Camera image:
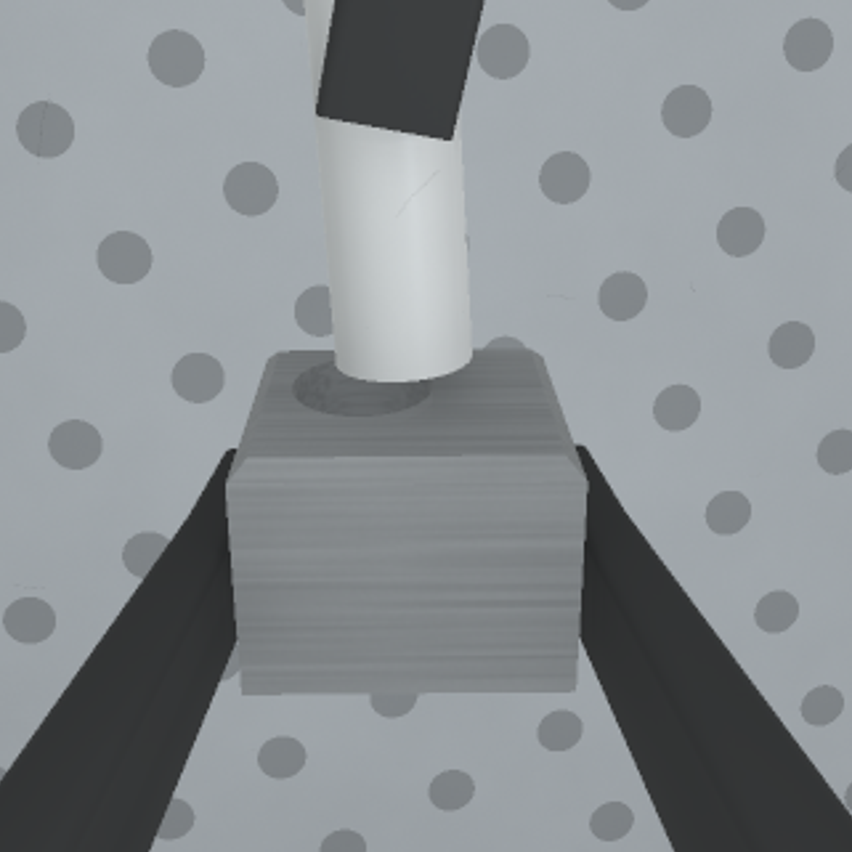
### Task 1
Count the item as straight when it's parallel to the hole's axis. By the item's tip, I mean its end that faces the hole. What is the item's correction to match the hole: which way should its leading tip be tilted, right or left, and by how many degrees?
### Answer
Left, 3 degrees
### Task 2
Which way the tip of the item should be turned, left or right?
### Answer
It should be turned to the left.
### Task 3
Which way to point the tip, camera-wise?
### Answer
Away from the camera.
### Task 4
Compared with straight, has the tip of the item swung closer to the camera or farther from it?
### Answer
closer
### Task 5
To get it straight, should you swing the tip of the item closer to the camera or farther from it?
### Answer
farther
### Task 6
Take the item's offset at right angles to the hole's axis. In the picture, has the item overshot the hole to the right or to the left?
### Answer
It has overshot to the right.
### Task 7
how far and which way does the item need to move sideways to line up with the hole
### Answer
6 mm left
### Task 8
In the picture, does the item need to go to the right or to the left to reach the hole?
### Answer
It needs to go to the left.
